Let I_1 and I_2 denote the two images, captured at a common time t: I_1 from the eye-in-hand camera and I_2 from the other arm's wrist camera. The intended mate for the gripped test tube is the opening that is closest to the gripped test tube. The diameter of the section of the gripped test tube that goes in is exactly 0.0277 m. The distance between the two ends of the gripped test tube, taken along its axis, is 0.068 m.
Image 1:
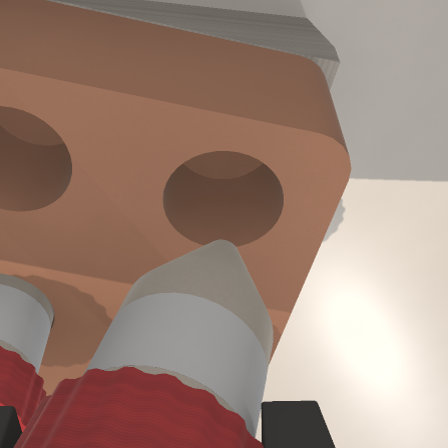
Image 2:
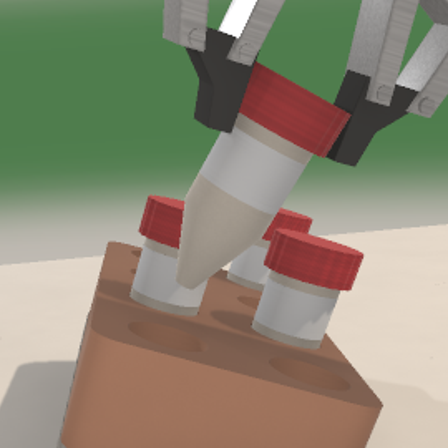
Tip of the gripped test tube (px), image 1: (222, 253)
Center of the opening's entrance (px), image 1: (223, 202)
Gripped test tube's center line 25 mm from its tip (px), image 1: (196, 327)
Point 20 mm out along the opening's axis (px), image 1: (223, 258)
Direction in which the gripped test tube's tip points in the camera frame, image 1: [0.22, -0.46, 0.86]
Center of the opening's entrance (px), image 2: (167, 336)
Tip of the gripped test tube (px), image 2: (184, 284)
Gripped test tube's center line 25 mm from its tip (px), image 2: (223, 217)
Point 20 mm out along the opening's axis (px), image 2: (185, 279)
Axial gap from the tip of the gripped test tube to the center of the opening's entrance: 18.6 mm
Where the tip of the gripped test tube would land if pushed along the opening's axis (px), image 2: (168, 336)
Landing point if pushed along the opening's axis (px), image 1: (222, 201)

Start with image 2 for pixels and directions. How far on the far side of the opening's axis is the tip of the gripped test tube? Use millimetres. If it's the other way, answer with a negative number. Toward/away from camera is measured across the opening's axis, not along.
-0.1

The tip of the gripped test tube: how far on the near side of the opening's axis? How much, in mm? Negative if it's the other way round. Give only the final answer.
0.1

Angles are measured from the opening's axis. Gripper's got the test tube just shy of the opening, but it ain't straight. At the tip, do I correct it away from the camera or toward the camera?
Toward
